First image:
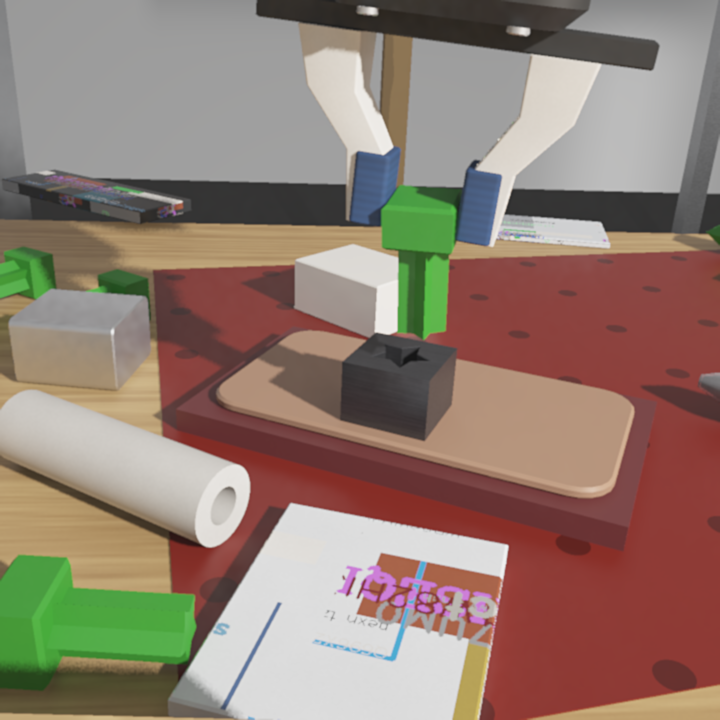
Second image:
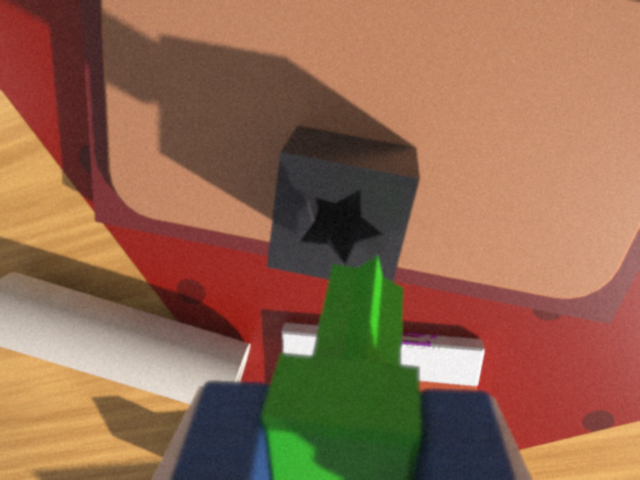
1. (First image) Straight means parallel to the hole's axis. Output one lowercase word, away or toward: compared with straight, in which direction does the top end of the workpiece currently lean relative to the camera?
toward

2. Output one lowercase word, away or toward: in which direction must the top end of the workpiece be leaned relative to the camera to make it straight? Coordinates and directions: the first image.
away

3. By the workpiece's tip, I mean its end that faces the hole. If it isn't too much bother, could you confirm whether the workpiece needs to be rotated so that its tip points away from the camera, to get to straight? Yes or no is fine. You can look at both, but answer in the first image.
No

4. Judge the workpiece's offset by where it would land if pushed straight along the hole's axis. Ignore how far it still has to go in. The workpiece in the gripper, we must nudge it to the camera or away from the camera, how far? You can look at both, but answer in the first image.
Away from the camera, 7.0 mm.

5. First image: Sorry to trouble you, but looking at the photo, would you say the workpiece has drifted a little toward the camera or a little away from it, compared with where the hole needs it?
toward

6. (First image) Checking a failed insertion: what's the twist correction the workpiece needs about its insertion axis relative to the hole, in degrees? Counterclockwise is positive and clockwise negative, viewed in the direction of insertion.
-9°

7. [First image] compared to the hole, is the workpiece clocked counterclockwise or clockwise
counterclockwise

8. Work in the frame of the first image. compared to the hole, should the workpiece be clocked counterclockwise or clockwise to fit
clockwise

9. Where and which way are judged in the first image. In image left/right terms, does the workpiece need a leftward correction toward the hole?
Yes

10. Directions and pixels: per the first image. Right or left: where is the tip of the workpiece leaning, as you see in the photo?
right

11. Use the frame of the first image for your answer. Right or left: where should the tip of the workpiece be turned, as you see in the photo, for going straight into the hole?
left

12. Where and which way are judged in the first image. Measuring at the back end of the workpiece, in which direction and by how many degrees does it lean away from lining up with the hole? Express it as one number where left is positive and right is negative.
+2°
